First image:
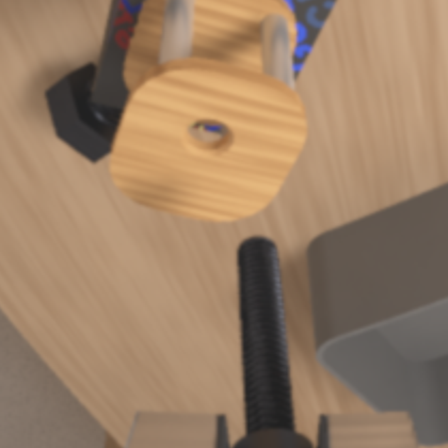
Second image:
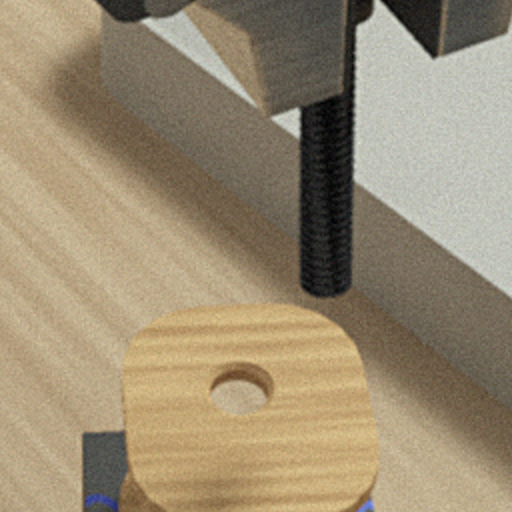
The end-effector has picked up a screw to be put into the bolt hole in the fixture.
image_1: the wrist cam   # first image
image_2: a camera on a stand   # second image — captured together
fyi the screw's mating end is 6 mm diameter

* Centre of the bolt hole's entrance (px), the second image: [239, 387]
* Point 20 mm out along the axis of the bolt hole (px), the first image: [205, 239]
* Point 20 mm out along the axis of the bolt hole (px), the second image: [248, 265]
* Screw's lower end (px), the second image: [325, 283]
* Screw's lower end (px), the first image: [257, 249]
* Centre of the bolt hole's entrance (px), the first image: [207, 138]
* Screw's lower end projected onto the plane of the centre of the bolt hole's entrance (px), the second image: [312, 396]
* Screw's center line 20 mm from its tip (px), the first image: [265, 356]

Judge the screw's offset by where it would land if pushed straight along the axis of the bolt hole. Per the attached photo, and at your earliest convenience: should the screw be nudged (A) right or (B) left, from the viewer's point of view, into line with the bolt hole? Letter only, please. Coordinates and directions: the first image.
B

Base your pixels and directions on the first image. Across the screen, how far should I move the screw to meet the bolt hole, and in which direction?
7.2 mm to the left
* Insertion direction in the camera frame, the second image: [-0.06, 0.77, 0.63]
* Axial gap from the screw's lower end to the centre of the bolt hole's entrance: 18.5 mm
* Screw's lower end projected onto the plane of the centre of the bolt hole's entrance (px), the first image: [253, 157]

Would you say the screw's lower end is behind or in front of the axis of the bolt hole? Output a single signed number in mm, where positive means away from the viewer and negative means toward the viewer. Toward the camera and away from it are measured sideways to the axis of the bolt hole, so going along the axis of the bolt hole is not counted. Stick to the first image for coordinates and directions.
4.4

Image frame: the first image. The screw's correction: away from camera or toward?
Toward the camera.

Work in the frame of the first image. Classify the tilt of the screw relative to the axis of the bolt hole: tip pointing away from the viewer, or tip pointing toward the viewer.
Away

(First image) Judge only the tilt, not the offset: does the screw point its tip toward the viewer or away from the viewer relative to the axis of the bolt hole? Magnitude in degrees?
10° away
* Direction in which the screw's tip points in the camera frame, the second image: [0.00, 0.87, 0.50]

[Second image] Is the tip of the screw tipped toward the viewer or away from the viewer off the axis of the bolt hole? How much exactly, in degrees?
9° toward

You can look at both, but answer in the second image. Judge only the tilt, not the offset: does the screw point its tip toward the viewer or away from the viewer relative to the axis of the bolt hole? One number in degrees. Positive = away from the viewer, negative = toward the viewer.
-9
